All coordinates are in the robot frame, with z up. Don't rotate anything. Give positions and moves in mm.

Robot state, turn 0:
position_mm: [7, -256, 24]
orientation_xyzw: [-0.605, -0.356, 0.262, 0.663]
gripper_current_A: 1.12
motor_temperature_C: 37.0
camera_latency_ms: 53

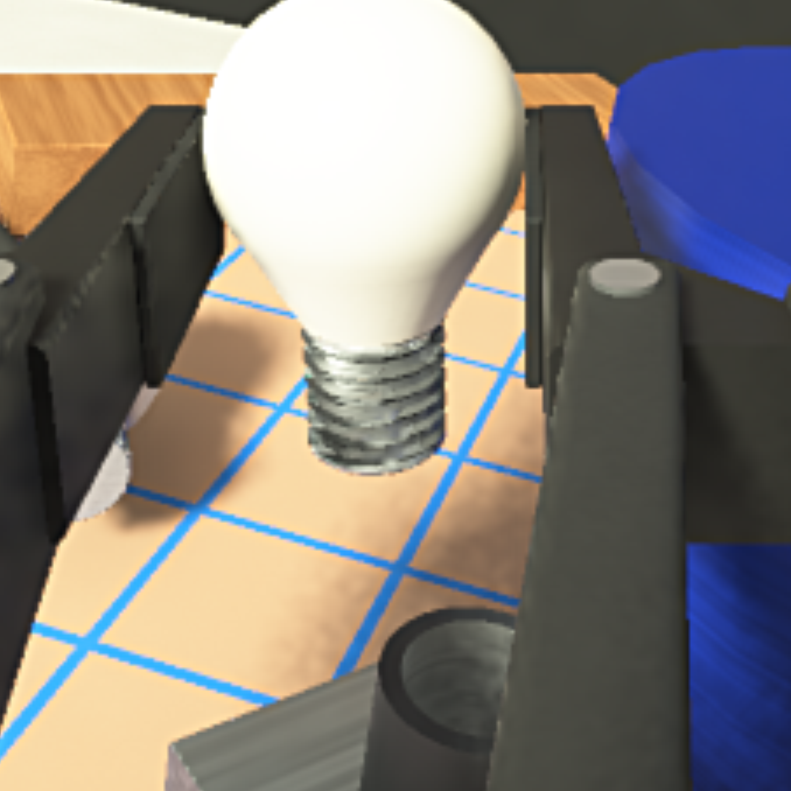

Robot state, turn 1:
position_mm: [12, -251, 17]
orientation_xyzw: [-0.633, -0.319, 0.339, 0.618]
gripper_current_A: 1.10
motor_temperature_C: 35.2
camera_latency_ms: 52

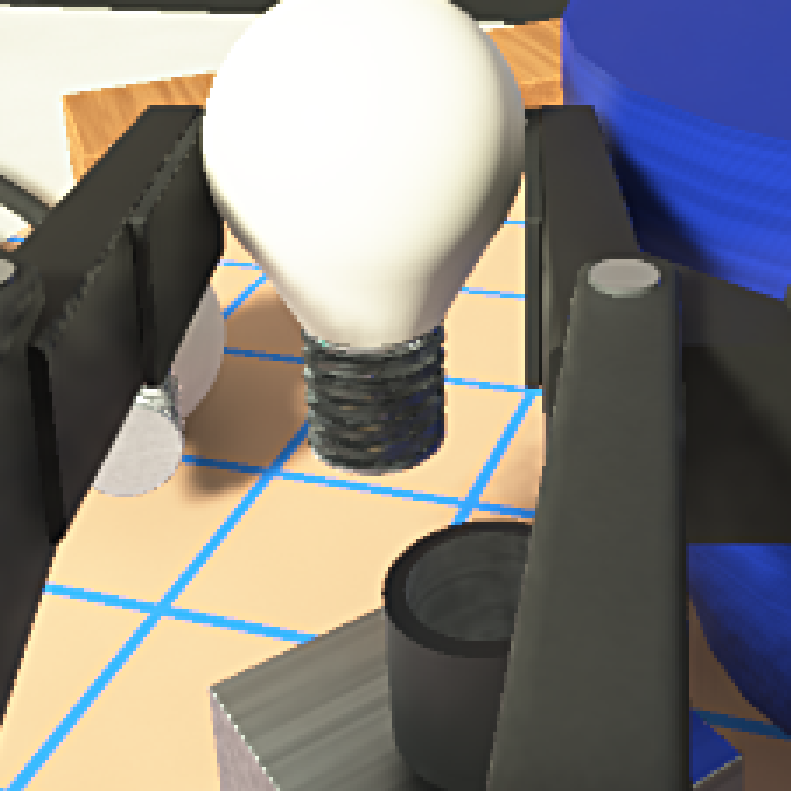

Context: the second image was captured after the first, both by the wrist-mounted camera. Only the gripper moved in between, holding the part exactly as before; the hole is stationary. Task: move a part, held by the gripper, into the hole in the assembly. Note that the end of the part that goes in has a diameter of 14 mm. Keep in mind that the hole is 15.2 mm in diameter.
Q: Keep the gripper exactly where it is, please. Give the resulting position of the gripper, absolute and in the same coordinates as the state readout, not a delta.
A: [12, -251, 17]

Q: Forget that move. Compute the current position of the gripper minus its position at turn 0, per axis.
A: [5, 5, -7]
